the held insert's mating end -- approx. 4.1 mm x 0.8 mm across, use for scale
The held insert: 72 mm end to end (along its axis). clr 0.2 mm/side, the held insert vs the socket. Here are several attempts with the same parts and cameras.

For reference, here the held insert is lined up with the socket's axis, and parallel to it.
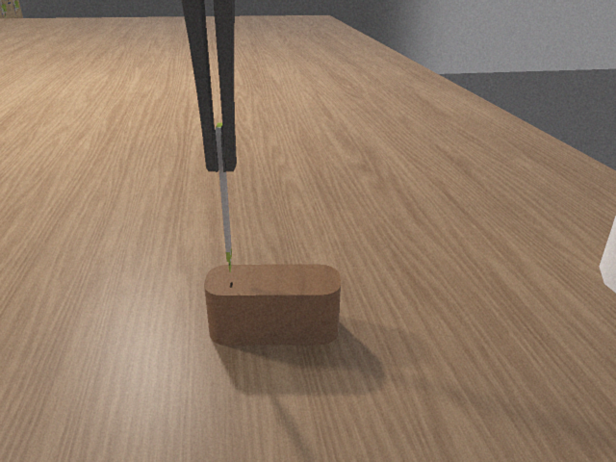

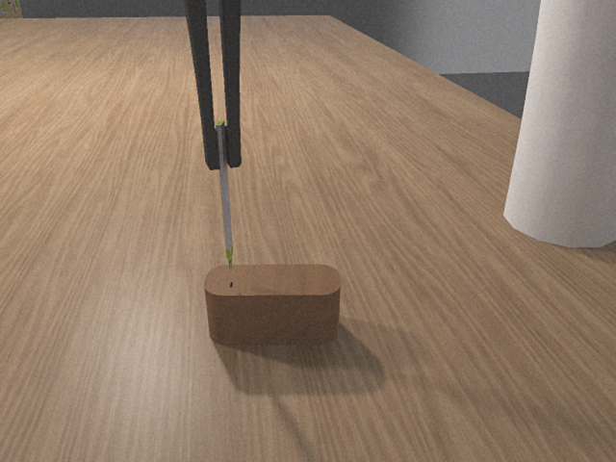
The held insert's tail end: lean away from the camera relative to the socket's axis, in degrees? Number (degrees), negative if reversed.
0.6

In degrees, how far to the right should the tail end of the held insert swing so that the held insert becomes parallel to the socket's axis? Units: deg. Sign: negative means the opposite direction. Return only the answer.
-0.1

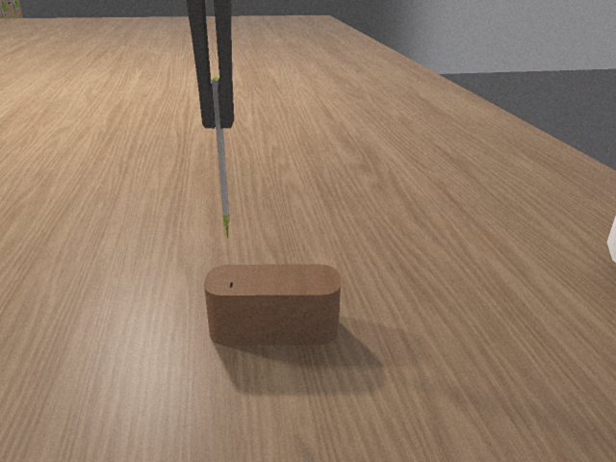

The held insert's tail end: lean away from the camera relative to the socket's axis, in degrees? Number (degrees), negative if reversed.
0.0

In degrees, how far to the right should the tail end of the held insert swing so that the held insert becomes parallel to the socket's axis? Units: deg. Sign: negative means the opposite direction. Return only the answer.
-0.1

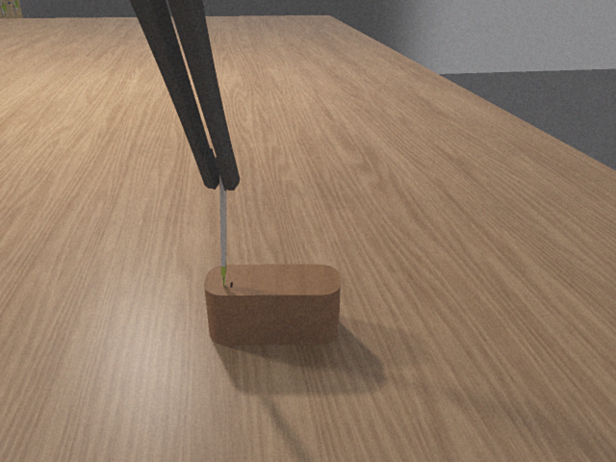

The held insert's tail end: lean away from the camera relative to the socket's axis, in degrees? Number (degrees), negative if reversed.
0.4

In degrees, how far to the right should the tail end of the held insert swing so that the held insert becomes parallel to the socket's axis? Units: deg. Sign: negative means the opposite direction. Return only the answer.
-3.6

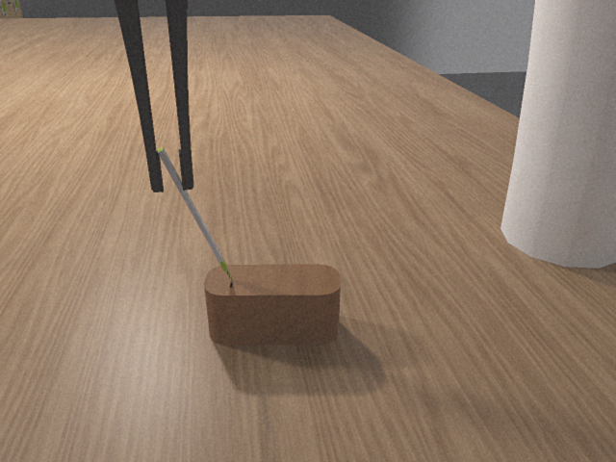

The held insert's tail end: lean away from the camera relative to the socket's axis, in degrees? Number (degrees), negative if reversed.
4.8

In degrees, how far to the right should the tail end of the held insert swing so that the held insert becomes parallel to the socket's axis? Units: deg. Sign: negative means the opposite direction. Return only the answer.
21.4

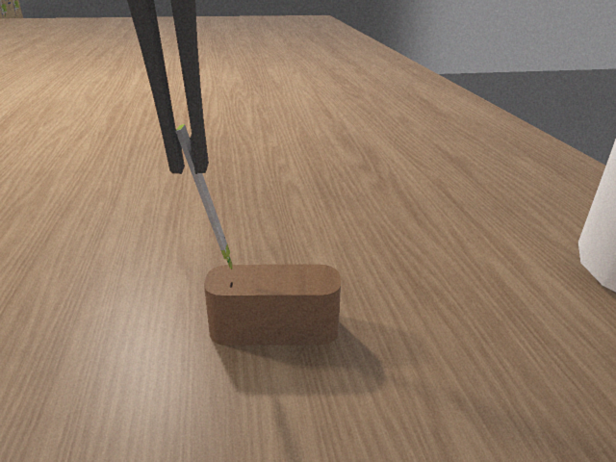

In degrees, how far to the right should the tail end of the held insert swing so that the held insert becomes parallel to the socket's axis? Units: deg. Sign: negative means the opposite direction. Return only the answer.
13.4

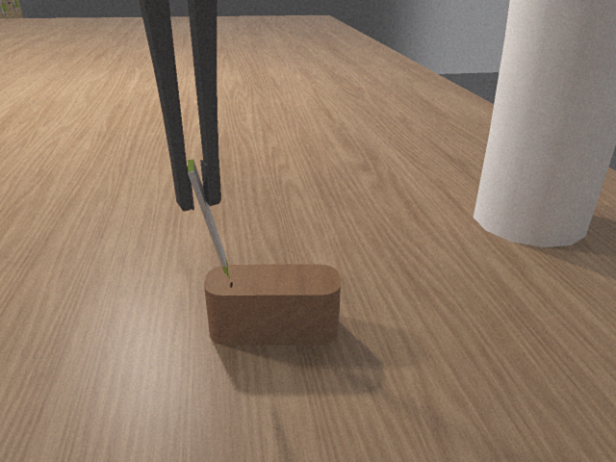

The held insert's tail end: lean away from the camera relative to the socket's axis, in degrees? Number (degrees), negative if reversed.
-21.2

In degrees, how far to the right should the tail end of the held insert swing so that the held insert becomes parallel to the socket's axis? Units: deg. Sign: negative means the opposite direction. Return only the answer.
8.5

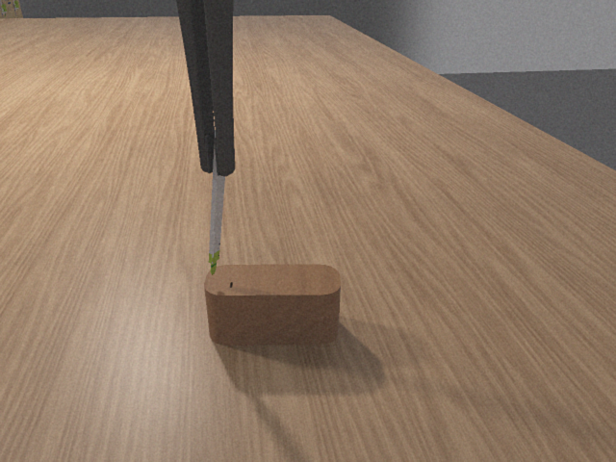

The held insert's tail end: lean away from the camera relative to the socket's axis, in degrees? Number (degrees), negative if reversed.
0.4

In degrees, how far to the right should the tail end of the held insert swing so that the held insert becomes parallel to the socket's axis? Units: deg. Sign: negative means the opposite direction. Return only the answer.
-7.5
